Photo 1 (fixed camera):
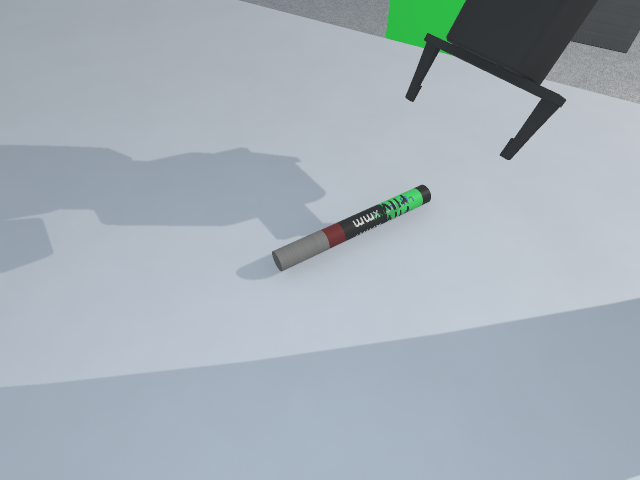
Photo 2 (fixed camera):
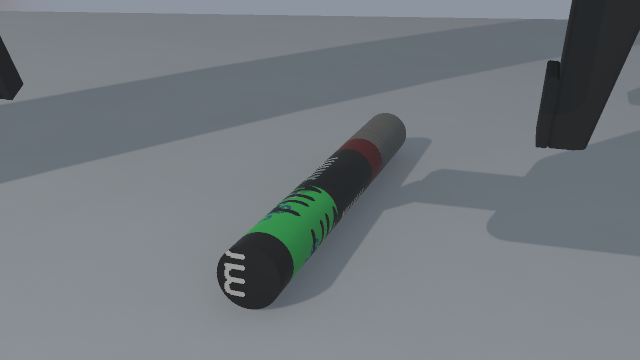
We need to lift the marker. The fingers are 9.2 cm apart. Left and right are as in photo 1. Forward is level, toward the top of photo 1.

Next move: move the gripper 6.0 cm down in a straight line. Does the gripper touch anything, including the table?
Yes.
